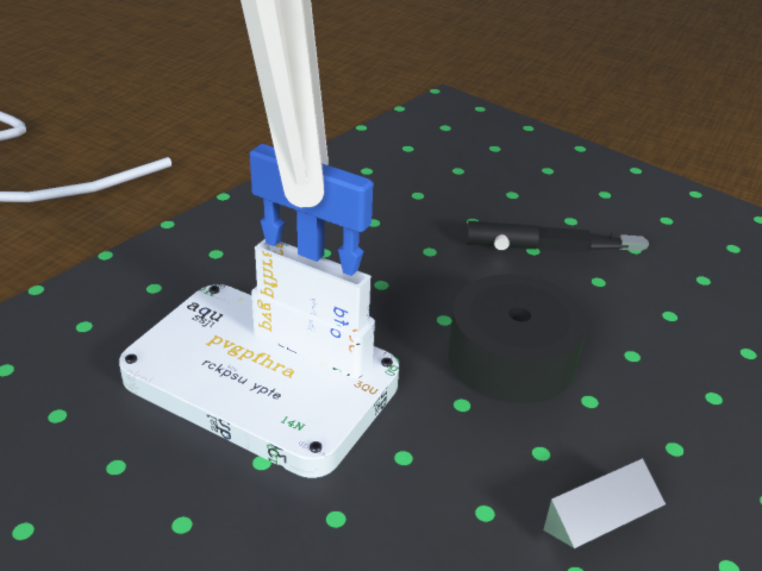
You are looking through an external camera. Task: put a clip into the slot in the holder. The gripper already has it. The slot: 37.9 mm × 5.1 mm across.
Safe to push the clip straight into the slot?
Yes. It's lined up and straight, so slide it straight in.
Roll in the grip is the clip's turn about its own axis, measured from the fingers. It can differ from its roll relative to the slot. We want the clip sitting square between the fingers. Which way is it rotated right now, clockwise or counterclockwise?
Right now it's rotated clockwise, by 28°.
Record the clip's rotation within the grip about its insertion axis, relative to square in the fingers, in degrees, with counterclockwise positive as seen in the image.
-28°
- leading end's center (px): (311,256)
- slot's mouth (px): (311,261)
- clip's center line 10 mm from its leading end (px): (310,230)
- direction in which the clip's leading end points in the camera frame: [-0.04, 0.79, 0.62]
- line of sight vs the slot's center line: 54°
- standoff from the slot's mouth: 2.1 mm
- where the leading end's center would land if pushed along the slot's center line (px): (311,261)
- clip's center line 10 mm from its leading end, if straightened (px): (310,230)
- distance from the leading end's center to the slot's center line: 0.2 mm
